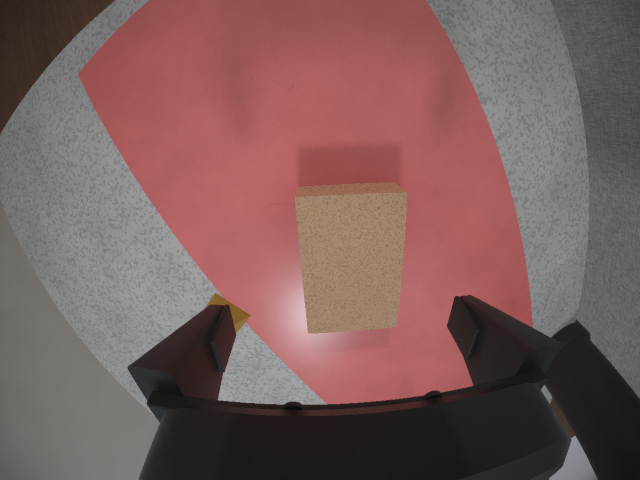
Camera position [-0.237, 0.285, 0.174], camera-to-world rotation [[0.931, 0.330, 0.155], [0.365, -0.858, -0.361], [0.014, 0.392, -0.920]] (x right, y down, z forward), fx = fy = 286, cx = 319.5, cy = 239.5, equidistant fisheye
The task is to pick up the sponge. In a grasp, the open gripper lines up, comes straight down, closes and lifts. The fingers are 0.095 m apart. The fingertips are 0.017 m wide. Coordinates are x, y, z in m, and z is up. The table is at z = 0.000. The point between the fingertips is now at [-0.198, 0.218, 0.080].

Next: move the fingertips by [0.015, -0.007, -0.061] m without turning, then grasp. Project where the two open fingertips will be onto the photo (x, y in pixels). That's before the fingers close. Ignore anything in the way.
[277, 273] and [425, 268]

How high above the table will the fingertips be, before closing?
0.019 m

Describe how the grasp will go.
It's held firmly, and lifts cleanly.
